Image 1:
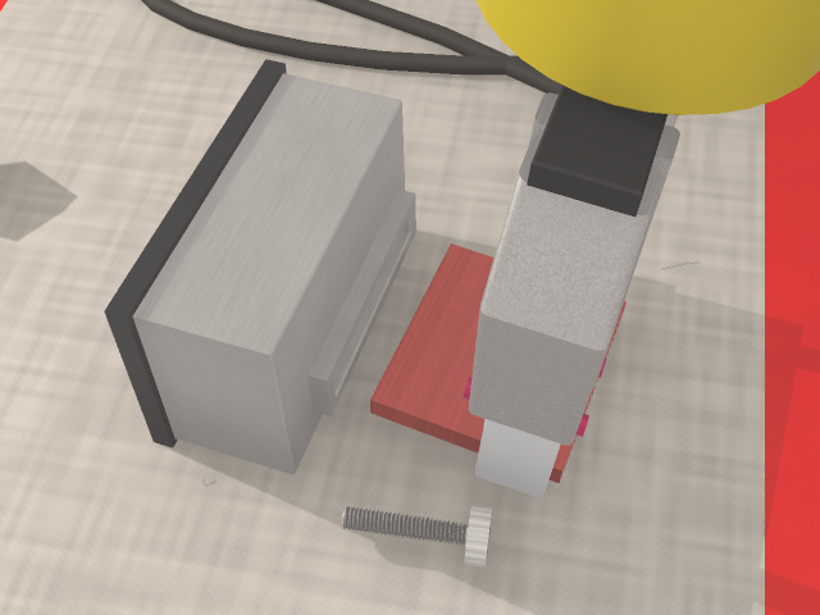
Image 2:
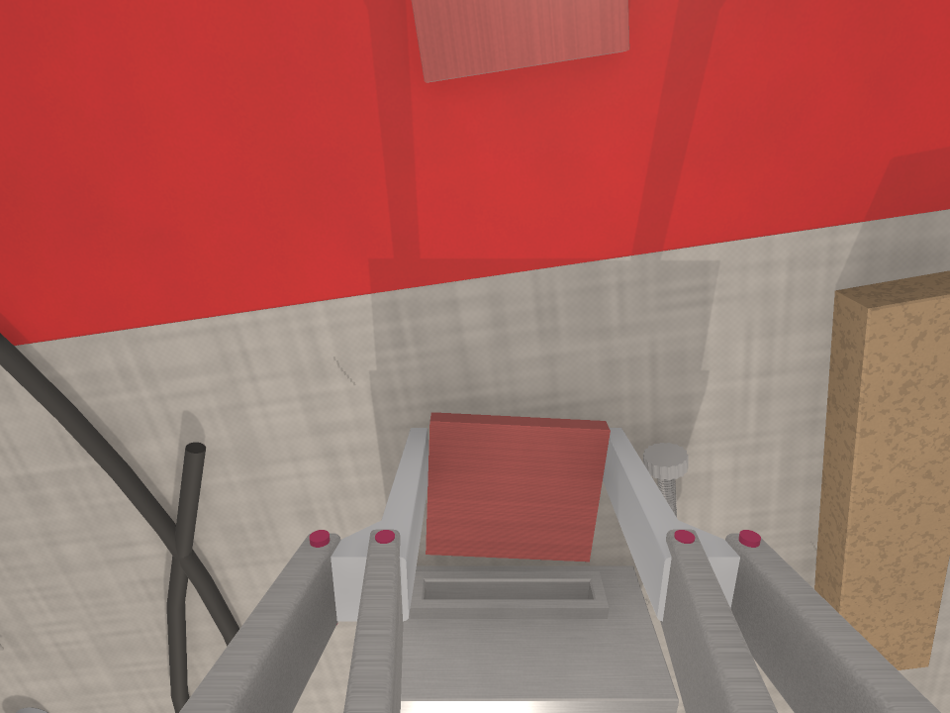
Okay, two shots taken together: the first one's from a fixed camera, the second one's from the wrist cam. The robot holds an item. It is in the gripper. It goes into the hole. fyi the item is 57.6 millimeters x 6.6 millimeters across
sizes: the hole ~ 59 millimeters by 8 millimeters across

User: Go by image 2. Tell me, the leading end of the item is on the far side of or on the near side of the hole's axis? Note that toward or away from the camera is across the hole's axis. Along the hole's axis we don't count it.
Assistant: Far side

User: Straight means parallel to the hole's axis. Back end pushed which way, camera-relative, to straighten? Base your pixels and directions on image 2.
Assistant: Toward the camera.

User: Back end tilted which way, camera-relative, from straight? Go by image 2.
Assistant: Away from the camera.

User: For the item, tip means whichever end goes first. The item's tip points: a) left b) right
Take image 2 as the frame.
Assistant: a

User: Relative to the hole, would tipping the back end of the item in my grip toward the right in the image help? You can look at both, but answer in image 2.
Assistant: No

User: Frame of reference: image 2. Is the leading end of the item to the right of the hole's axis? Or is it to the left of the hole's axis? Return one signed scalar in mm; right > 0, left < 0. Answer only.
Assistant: -0.7

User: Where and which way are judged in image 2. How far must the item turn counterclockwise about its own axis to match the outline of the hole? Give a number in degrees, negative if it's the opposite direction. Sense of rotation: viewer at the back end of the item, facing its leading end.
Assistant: 0.0
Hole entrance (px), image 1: (375, 300)
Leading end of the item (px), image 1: (412, 324)
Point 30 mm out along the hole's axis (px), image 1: (480, 328)
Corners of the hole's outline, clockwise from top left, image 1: (410, 214), (411, 232), (336, 394), (334, 377)
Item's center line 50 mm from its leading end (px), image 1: (585, 385)
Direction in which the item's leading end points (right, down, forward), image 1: [-0.92, -0.32, 0.21]
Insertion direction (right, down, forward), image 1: [-0.94, -0.25, 0.22]
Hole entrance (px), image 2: (508, 589)
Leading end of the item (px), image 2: (507, 552)
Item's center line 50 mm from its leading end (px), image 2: (519, 427)
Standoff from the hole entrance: 10.5 mm
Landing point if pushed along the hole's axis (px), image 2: (506, 574)
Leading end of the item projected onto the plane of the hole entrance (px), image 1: (376, 314)

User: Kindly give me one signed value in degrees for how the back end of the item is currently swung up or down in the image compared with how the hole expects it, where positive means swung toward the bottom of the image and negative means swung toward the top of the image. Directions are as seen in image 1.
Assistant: +4.3°

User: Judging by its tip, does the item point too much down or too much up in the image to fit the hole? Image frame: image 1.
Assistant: up
